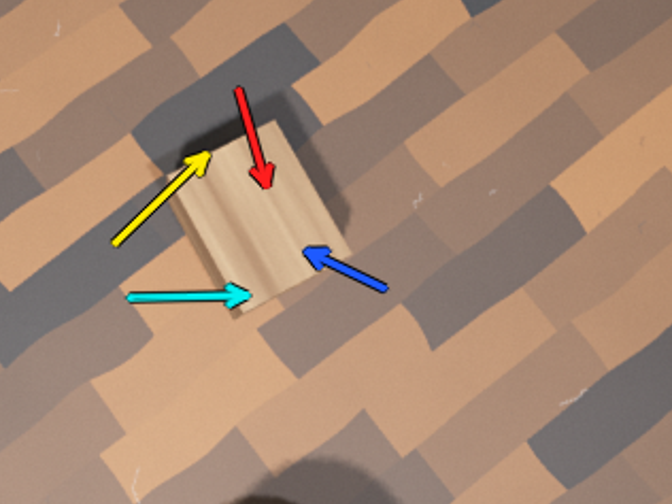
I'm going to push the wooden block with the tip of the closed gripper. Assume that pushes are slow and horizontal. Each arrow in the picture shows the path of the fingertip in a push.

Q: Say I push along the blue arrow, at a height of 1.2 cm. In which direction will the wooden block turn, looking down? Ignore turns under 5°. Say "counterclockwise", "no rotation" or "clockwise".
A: no rotation
